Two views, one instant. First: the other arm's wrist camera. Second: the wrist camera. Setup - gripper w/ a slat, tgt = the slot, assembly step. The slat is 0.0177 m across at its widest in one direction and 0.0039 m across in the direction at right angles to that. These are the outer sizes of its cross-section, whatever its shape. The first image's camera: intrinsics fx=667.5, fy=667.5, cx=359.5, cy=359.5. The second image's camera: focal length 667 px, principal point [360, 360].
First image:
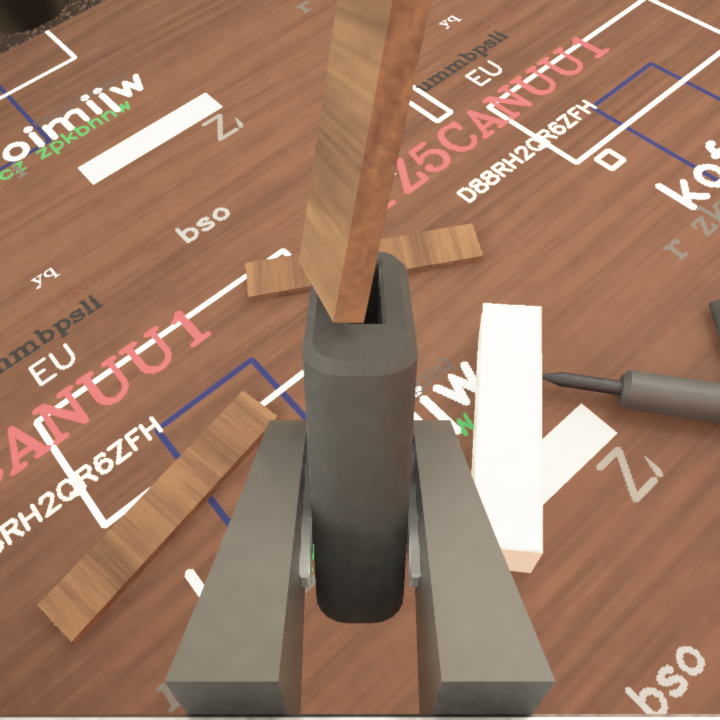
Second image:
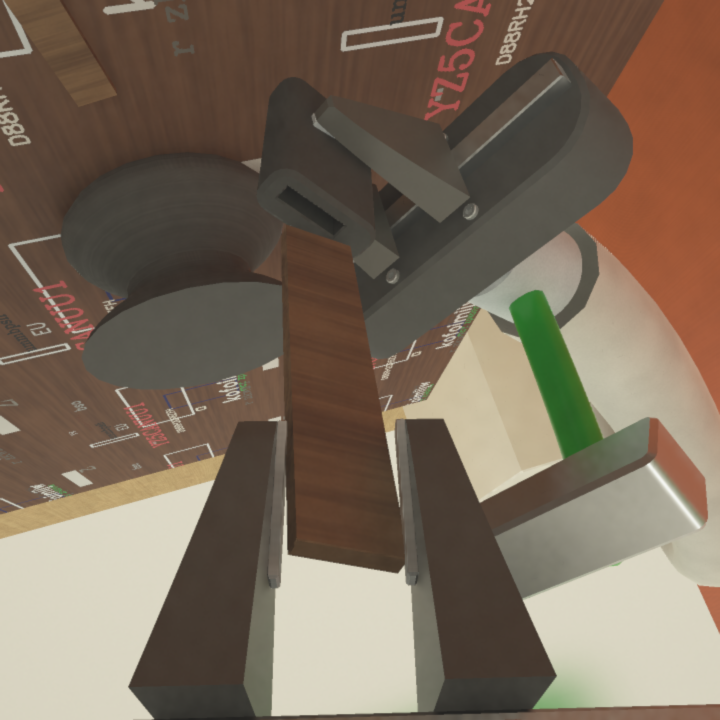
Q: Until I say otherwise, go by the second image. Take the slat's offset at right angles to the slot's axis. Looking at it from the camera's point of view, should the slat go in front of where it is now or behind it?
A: front
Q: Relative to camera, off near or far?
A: Far
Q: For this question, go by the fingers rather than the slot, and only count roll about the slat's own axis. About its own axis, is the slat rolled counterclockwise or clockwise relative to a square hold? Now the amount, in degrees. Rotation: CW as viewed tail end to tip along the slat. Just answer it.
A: 23 degrees clockwise
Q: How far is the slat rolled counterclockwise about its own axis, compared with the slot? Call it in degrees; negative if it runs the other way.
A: 18
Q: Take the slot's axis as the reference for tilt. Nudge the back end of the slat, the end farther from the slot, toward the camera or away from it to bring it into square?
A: Away from it
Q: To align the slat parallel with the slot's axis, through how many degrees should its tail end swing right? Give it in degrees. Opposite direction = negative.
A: -4
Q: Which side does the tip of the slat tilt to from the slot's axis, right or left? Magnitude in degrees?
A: 4 degrees left
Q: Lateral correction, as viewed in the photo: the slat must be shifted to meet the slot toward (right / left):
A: Left
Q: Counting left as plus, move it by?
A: 1.4 mm
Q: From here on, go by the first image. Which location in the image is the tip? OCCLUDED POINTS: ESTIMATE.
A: [328, 291]
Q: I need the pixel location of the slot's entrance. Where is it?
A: [365, 288]
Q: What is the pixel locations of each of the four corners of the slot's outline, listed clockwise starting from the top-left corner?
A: [350, 260], [379, 260], [382, 322], [348, 322]
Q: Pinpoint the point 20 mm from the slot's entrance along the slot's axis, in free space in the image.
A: [365, 144]
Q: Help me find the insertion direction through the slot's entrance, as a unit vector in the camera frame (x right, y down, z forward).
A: [0.00, 0.83, 0.56]
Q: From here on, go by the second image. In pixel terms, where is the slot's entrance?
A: [311, 212]
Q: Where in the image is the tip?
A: [315, 241]
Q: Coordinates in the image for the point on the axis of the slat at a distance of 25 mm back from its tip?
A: [321, 293]
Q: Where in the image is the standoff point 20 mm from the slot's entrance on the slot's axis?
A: [309, 264]
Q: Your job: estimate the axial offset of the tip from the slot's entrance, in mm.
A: 2.5
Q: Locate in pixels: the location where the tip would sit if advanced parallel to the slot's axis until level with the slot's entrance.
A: [316, 235]
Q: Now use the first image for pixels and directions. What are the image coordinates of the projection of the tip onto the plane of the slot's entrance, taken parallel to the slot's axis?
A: [329, 307]
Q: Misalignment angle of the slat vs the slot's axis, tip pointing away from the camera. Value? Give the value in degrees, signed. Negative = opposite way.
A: -3
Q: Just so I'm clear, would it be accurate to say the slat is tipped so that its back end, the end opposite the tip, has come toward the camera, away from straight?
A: No
